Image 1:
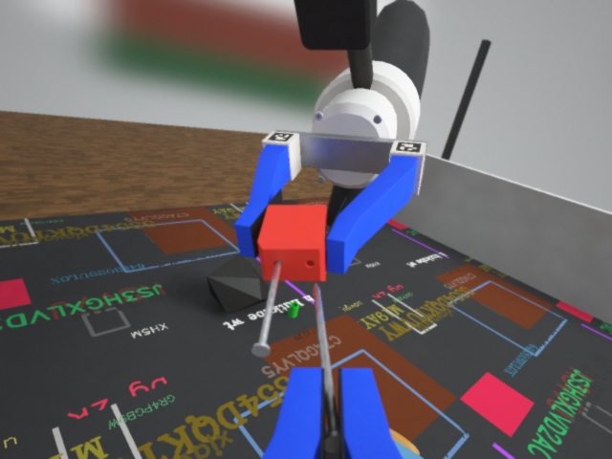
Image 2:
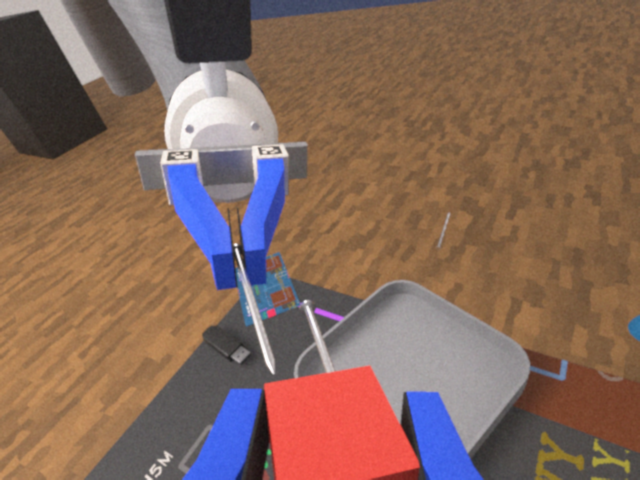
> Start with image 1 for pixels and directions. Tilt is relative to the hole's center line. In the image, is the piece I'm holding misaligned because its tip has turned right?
No
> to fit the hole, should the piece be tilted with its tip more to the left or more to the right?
right
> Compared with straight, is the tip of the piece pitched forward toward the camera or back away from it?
The tip is pitched back away from the camera.
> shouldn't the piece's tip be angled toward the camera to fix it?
yes
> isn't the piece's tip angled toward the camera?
no
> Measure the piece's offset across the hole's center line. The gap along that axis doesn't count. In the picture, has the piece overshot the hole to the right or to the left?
It has overshot to the right.
